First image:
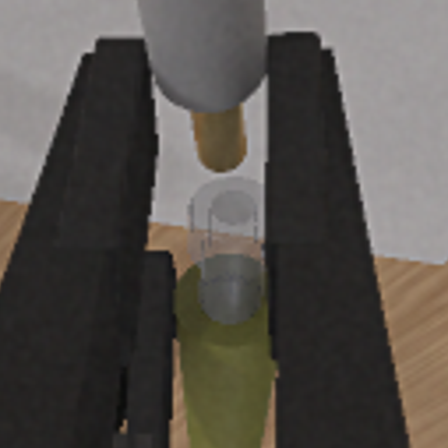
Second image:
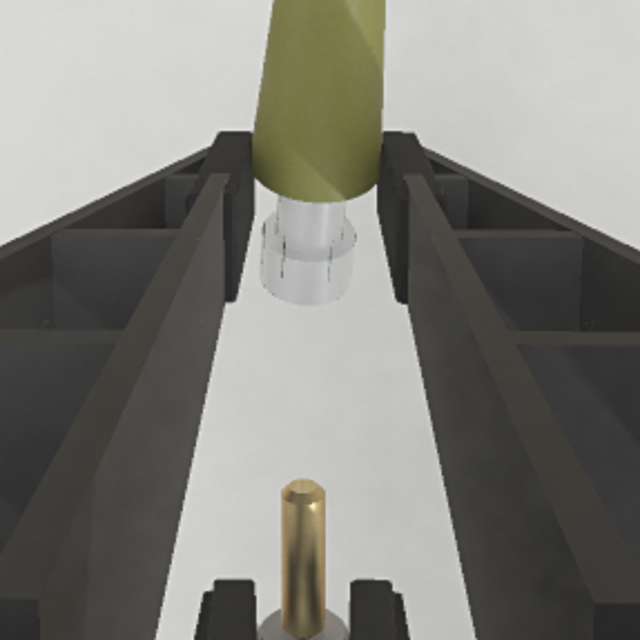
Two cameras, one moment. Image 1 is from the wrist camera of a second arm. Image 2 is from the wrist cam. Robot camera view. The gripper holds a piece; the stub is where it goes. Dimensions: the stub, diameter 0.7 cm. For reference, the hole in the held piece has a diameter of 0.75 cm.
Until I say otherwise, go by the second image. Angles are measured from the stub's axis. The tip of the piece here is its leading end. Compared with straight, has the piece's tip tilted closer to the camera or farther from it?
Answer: Farther from the camera.
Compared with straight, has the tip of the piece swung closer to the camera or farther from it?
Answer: farther
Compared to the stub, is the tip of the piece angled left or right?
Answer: Left.
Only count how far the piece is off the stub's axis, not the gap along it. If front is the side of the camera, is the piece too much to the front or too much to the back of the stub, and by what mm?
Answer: Too much to the back, 6 mm.
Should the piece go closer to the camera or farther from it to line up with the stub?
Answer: Closer
